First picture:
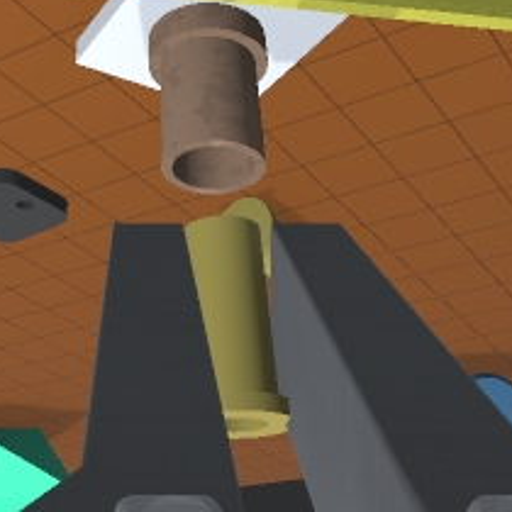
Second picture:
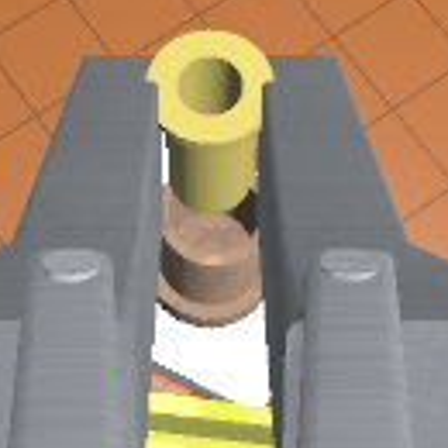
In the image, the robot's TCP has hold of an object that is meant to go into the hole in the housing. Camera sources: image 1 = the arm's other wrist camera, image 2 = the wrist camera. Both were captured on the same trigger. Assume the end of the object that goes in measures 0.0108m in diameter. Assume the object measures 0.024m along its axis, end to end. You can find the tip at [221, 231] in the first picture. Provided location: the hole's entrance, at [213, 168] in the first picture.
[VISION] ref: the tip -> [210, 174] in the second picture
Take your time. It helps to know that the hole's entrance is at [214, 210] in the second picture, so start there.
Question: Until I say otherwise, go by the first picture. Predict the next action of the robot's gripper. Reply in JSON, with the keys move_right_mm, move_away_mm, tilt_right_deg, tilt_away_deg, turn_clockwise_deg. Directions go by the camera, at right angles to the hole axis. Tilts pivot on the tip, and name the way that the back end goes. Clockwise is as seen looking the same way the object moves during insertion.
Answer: {"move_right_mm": -0.7, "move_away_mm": -1.8, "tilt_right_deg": -1, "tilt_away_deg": -4, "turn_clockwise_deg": 0}
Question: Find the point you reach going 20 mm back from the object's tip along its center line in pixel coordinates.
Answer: [234, 388]
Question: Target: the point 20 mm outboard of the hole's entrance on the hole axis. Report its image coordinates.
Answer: [220, 306]
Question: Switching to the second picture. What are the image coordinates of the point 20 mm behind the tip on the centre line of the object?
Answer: [210, 102]
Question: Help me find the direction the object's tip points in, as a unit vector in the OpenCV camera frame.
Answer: [0.00, 0.44, 0.90]
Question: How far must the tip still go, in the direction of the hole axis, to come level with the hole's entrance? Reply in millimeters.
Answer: 8.9 mm
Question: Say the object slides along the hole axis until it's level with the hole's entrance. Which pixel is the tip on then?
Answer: [208, 198]
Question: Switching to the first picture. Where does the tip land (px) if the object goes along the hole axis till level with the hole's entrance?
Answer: [218, 174]
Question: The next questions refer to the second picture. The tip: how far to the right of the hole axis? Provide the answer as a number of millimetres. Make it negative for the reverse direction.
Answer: -1.0
